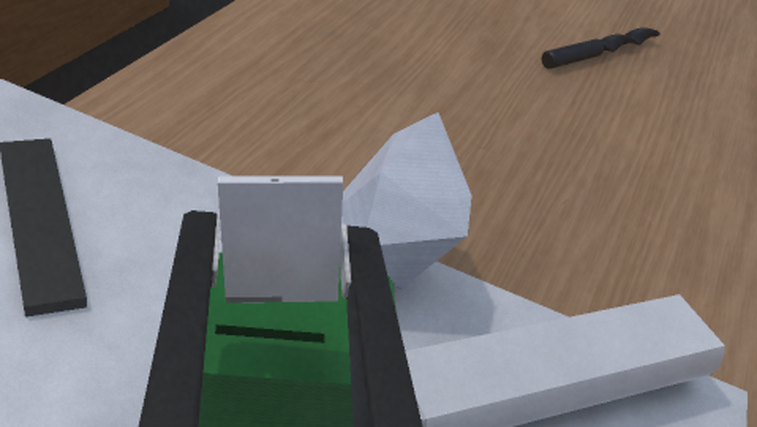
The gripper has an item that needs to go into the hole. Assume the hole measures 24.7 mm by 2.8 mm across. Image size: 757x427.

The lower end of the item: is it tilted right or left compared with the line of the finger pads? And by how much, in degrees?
Right, 8 degrees
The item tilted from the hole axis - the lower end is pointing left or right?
Right
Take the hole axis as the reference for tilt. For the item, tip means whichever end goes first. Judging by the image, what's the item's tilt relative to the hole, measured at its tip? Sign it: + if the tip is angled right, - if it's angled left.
8°
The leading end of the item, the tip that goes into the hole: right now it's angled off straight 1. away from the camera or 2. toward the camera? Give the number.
2
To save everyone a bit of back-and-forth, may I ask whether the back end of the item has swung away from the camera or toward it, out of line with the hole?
Away
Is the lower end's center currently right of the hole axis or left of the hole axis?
Right
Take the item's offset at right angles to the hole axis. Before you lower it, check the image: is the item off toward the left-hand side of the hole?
No
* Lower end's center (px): (282, 299)
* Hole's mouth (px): (270, 333)
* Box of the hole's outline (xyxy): [215, 324, 324, 343]
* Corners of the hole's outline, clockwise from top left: (215, 324), (324, 333), (324, 343), (215, 333)
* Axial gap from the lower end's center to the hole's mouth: 11.8 mm
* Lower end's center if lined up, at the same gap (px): (277, 298)
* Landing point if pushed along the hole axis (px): (275, 335)
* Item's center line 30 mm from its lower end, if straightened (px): (302, 193)
